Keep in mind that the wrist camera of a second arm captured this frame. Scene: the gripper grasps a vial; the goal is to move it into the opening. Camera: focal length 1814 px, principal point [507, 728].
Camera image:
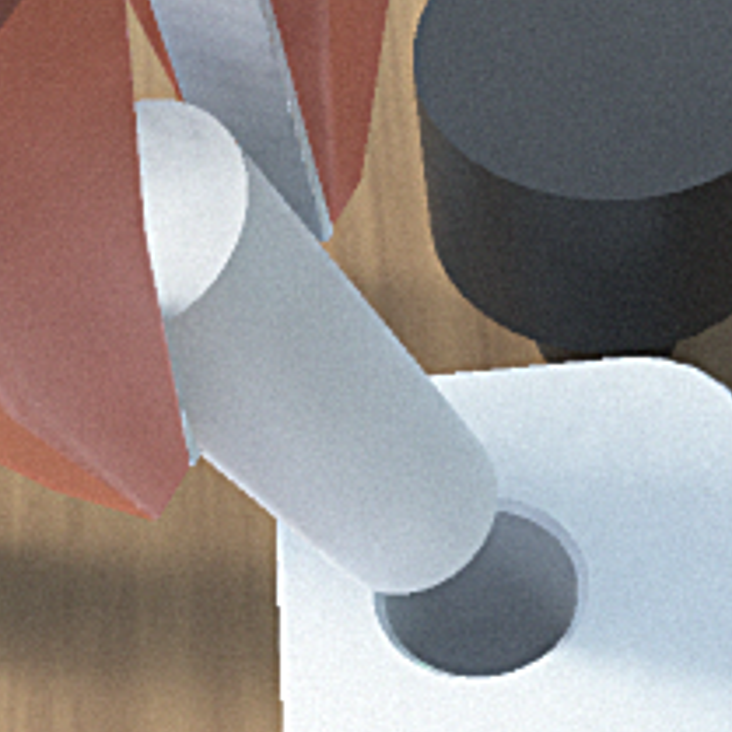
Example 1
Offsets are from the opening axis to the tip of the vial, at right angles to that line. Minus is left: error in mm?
-5.2 mm
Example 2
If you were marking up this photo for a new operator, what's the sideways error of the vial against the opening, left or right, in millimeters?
Left, 5.2 mm
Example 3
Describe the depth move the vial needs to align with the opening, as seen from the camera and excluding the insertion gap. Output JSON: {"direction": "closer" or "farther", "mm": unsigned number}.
{"direction": "closer", "mm": 3.3}
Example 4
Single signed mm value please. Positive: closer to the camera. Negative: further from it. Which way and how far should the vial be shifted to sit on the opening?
3.3
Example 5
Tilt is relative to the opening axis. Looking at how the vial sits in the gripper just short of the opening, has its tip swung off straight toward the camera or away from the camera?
Its tip has swung 9° away from the camera.
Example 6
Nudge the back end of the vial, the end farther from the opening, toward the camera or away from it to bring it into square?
Away from it
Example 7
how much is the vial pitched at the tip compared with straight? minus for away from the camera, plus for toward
-9°
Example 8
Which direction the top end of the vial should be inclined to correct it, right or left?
It should be inclined to the right.
